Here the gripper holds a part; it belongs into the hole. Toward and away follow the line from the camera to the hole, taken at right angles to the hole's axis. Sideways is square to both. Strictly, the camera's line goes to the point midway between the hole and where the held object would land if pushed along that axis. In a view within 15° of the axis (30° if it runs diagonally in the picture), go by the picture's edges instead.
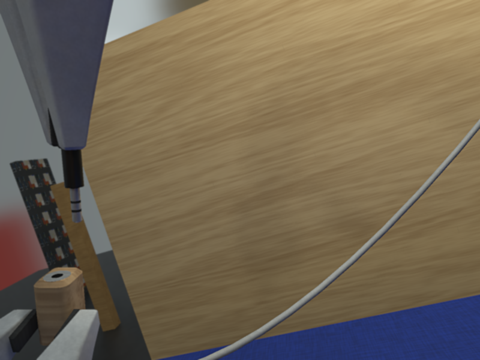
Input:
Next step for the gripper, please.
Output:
Swing the part's back end 2 deg away from the viewer, pivoting on its tip. Move the part 8 mm to the left and 3 mm toward the viewer. Then guide it straight in.

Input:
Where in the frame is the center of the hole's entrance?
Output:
(57, 275)

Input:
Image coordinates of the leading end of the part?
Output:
(77, 221)

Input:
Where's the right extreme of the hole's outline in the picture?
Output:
(63, 274)

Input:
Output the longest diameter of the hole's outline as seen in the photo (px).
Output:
12

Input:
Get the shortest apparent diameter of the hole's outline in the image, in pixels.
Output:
4

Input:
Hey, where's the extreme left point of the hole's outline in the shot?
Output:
(51, 277)

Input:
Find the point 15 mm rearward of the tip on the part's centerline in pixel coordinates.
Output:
(74, 184)

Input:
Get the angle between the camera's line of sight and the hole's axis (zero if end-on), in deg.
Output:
68

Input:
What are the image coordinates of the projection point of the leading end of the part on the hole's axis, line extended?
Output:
(52, 226)

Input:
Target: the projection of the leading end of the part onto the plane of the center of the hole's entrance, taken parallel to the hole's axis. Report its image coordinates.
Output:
(81, 268)
